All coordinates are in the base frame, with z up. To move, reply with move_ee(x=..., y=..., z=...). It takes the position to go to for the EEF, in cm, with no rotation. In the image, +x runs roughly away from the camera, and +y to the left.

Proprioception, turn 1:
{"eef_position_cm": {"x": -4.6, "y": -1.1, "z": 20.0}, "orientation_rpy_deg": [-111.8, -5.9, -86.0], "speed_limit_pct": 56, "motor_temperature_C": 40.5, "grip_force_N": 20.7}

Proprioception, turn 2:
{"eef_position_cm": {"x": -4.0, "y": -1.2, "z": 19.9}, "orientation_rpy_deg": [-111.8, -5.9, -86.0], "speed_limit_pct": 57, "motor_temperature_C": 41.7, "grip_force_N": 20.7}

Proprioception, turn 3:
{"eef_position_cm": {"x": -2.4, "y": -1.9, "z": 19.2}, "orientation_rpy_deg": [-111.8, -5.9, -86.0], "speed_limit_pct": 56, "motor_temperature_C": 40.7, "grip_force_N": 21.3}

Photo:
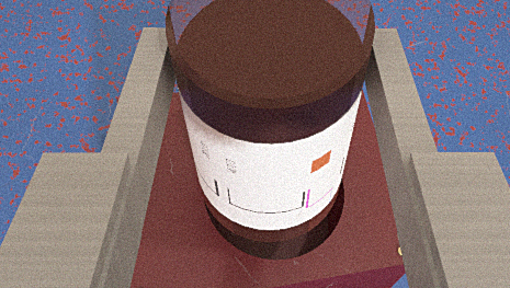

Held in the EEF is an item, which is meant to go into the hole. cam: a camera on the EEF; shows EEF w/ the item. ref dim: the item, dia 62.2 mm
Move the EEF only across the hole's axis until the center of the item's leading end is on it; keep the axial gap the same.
move_ee(x=-2.4, y=-2.3, z=19.2)
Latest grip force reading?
21.3 N
